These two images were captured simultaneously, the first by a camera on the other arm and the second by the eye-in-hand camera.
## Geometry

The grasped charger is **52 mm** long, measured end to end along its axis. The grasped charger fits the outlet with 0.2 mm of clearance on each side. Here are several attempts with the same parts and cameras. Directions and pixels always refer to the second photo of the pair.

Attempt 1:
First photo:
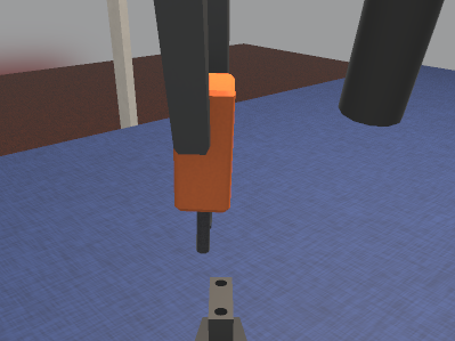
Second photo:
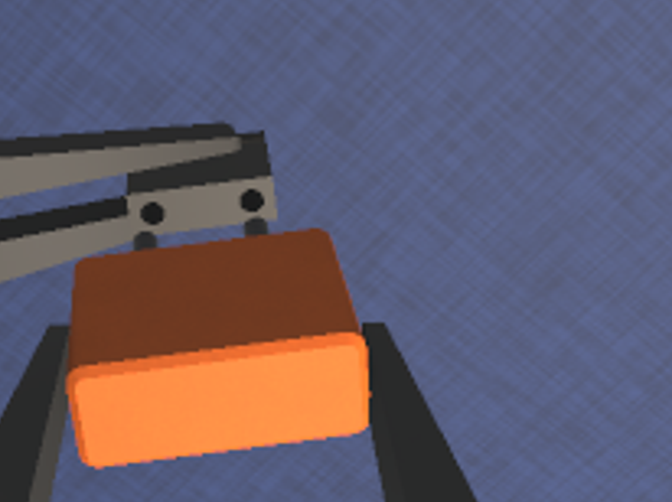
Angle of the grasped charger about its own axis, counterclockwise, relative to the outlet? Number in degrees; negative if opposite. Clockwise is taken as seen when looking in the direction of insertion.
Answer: -1

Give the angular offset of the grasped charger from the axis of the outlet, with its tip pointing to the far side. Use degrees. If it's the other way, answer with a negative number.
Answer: -2

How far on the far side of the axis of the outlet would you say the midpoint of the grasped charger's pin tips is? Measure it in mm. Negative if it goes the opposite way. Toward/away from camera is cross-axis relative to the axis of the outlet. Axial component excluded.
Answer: -6

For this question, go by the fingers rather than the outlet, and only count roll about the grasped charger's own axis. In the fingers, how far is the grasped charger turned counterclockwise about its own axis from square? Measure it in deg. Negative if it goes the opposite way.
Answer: 6

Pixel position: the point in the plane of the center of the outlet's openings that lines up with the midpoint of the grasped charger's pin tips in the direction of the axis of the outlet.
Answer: [198, 179]

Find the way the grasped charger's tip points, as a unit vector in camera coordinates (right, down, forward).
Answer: [-0.07, -0.41, 0.91]

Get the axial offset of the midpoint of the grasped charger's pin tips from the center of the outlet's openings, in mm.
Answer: 24 mm

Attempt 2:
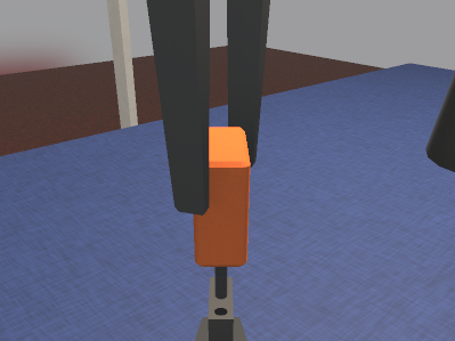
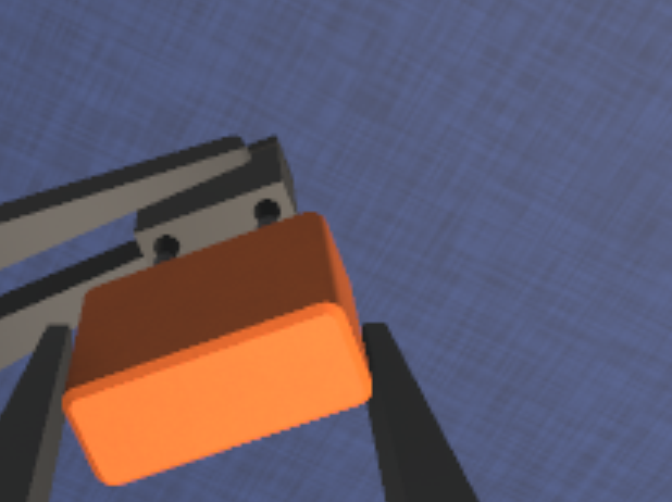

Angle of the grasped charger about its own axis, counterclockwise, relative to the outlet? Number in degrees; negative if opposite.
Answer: 0

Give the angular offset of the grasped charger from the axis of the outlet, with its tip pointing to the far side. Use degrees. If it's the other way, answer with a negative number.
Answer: 0

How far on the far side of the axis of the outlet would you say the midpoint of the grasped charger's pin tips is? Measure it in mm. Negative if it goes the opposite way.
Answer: 0

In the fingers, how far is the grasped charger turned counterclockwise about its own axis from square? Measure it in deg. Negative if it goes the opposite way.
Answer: 21

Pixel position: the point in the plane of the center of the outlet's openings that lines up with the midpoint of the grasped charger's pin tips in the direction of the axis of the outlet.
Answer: [217, 229]

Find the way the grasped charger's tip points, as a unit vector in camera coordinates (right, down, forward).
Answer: [-0.01, -0.36, 0.93]

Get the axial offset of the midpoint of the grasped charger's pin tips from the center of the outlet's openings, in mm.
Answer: 6 mm

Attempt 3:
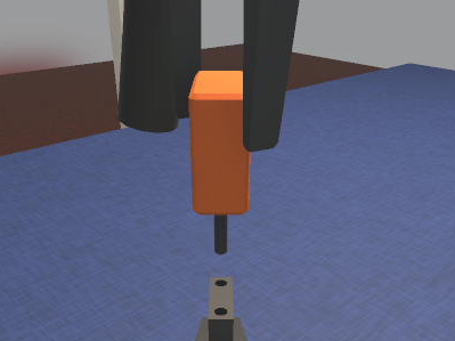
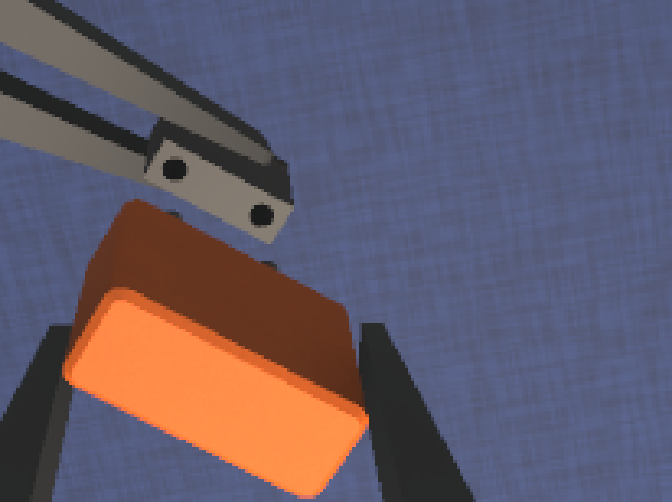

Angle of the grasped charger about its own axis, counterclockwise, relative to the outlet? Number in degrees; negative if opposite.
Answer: 0

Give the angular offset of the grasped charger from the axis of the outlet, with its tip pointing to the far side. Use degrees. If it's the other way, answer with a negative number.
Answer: 0

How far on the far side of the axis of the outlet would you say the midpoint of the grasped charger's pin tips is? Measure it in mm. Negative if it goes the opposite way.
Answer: 0

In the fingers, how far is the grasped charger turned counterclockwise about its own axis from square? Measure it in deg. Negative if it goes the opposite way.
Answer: -30

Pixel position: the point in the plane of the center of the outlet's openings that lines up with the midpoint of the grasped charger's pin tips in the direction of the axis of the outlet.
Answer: [218, 192]

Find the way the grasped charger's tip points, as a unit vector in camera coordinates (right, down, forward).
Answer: [0.00, -0.35, 0.94]

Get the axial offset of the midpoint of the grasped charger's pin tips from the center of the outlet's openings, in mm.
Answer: 24 mm

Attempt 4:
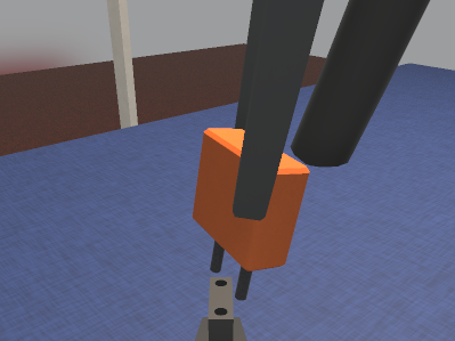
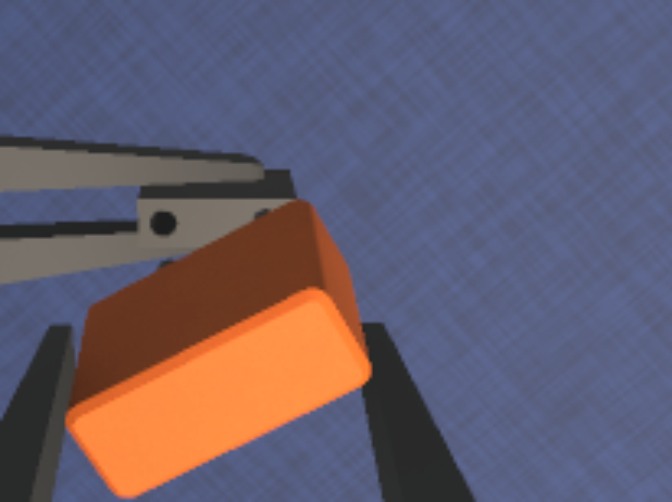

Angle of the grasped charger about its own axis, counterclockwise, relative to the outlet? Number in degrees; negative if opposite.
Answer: 29

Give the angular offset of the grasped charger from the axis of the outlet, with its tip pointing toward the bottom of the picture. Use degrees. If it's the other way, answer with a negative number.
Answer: -9

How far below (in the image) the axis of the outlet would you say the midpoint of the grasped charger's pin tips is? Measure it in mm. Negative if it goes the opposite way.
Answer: 2

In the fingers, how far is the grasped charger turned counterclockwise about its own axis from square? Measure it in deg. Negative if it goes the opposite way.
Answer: 29

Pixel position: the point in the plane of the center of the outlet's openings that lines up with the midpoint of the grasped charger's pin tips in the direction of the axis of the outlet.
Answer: [217, 236]

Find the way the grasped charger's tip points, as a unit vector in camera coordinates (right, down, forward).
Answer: [-0.01, -0.36, 0.93]

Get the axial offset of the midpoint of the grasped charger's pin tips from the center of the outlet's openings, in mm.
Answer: 6 mm

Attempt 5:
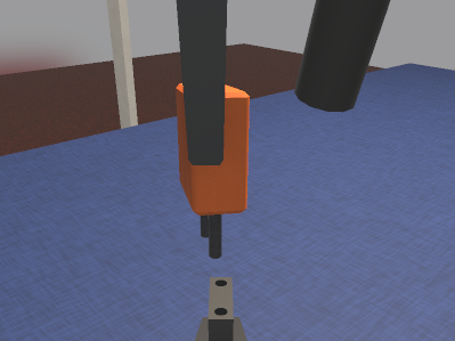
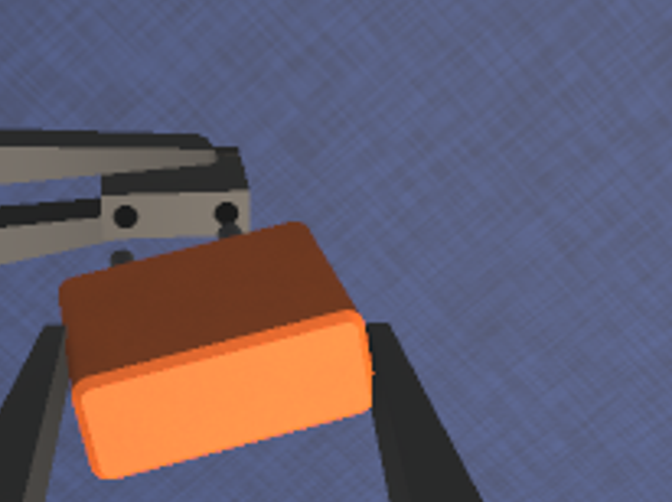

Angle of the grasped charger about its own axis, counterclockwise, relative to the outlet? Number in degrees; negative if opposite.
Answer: 11

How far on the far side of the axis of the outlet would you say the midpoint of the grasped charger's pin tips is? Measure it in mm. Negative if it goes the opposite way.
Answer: -4

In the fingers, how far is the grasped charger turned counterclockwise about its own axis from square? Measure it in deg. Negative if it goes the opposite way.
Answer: 11

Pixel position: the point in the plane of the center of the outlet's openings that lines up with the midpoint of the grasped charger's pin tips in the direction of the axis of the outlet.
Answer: [170, 197]

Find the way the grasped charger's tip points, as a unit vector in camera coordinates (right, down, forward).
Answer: [-0.18, -0.35, 0.92]

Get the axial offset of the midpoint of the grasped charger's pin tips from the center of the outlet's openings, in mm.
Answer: 22 mm
